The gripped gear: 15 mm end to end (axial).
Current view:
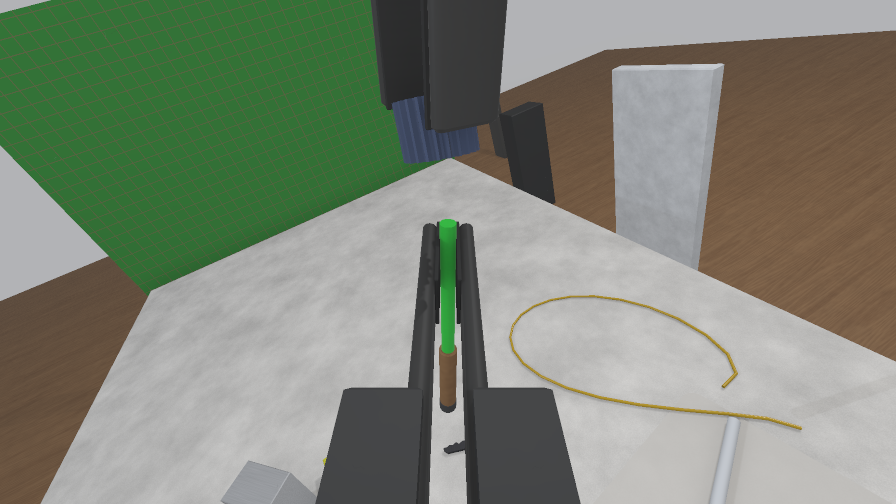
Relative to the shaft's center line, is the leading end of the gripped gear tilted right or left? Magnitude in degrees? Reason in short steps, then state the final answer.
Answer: Leading end at [441, 155]
10 mm back along its center line: [434, 115]
If it were straight, that would be at [441, 116]
The difference has a component of 6.6 px left
At about 3.98 px/mm, that's 6.6 / 3.98 = 1.7 mm
Its back end leans asin(1.7 / 10) = 10° that way, so its leading end points right
Final answer: right, 10°
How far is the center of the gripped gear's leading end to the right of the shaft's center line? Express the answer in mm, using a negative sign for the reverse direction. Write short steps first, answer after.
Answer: Leading end at [441, 155], shaft at [447, 223]
Gap along the axis ≈ 20.9 mm
Pushed straight on, it lands at [442, 223]
Its miss has a component of 5.5 px left
Scale that way ≈ 3.35 px/mm
Offset = 5.5 / 3.35 = 1.6 mm
Final answer: -1.6
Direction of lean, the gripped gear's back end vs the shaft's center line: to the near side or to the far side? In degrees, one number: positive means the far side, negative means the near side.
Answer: 16
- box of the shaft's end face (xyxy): [439, 218, 456, 227]
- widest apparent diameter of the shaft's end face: 17 px
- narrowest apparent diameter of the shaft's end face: 9 px
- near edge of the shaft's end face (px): [448, 227]
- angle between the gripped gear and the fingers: 18°
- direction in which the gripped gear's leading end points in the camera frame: [0.17, 0.92, 0.35]
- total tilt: 18°
